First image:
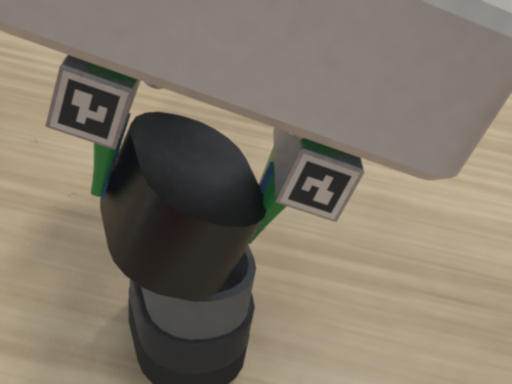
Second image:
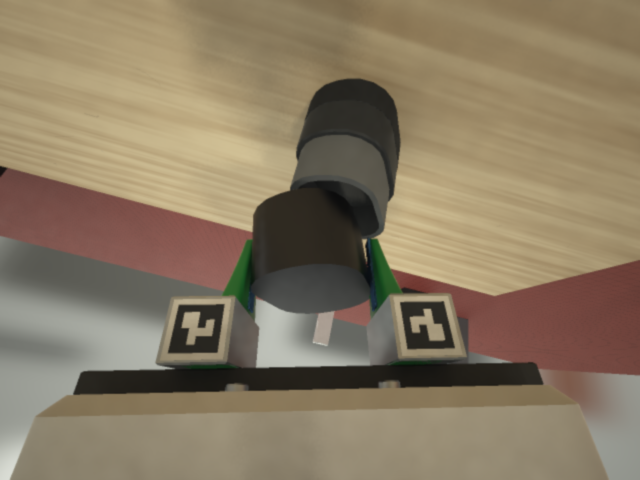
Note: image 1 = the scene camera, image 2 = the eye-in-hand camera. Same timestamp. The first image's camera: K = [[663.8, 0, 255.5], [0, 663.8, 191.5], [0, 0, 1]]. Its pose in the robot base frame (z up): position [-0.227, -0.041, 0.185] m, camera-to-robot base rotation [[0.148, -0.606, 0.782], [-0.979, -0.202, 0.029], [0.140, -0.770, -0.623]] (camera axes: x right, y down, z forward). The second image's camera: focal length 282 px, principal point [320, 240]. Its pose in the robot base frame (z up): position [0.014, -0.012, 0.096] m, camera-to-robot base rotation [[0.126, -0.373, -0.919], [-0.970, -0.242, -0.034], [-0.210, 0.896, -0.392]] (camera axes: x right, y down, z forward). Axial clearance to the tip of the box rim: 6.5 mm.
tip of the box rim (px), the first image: [196, 244]
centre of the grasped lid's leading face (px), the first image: [163, 236]
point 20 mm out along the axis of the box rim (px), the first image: [201, 194]
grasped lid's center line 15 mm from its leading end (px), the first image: [182, 197]
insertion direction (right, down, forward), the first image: [-0.14, 0.77, 0.62]
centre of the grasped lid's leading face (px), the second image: [310, 228]
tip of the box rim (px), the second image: [339, 212]
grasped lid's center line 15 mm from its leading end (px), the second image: [313, 263]
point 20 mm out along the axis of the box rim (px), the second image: [328, 261]
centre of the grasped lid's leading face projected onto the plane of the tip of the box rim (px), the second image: [314, 214]
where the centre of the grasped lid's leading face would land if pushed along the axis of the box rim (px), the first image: [161, 251]

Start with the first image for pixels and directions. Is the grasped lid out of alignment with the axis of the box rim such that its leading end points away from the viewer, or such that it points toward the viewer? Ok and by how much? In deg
5° toward

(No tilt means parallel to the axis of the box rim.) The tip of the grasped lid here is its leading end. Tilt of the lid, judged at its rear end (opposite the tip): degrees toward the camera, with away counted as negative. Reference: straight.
-5°

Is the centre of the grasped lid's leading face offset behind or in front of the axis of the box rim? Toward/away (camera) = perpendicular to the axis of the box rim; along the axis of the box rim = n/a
in front

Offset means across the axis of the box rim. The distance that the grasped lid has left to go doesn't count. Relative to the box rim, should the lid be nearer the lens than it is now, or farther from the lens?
Farther

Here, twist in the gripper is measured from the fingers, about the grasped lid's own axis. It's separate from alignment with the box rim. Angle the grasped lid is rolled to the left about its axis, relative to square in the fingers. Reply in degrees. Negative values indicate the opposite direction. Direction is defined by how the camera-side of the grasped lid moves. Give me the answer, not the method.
-19

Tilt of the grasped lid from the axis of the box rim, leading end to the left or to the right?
left

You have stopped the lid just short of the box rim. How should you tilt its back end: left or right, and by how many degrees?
Left, 17°
